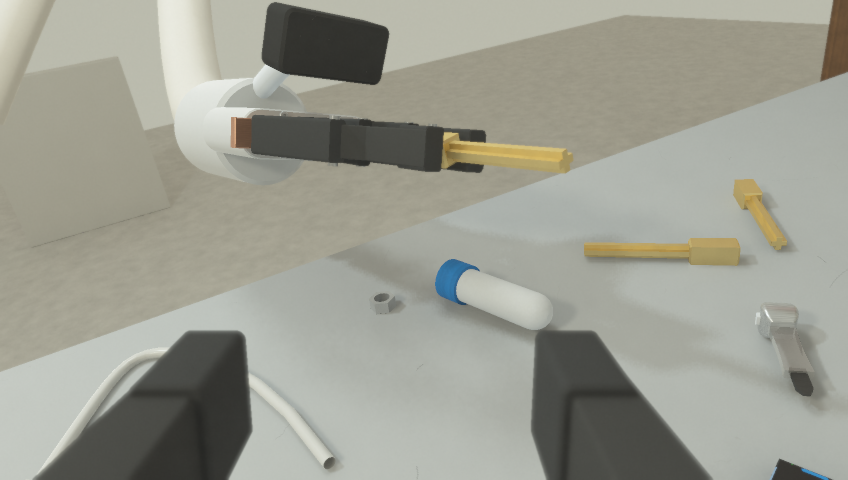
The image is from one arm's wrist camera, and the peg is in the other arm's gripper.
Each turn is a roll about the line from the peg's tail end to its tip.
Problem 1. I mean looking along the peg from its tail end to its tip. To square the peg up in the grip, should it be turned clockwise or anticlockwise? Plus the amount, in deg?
24.2° anticlockwise
